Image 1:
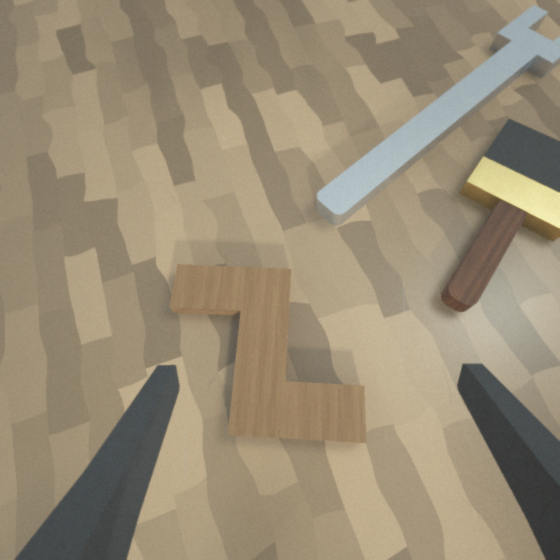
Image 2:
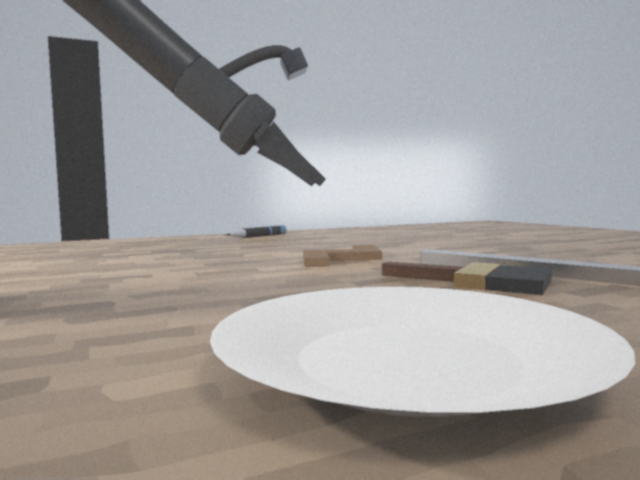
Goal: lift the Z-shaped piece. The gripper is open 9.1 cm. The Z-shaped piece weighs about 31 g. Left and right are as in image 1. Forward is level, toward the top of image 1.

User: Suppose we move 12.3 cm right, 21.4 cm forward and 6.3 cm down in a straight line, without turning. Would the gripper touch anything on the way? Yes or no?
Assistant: No
